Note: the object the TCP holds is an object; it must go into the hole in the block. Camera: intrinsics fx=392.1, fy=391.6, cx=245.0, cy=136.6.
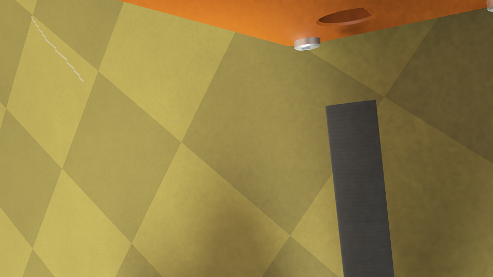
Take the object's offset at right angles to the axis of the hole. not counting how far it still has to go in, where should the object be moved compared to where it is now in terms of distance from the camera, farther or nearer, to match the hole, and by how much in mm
nearer, 2.7 mm

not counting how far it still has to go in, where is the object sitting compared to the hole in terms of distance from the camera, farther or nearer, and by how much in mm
farther, 2.7 mm

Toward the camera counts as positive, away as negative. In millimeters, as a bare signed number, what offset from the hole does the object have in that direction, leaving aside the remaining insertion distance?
-2.7

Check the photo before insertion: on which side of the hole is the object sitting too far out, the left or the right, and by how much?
The left, 0.7 mm

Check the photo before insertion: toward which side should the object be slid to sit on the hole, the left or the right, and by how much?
The right, 0.7 mm
